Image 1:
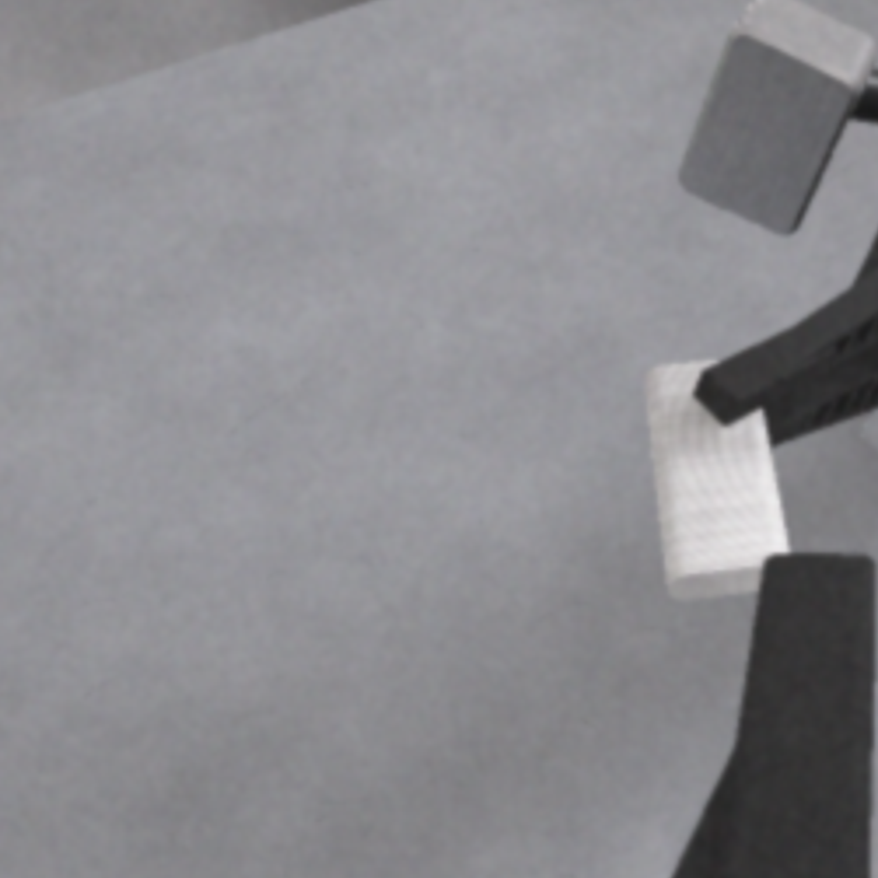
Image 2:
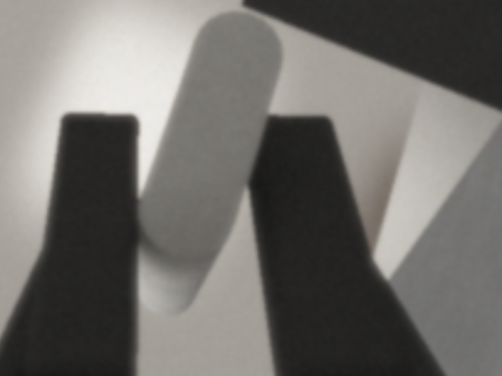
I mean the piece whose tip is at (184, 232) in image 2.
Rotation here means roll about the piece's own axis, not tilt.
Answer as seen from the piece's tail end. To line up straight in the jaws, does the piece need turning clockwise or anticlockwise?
Anticlockwise
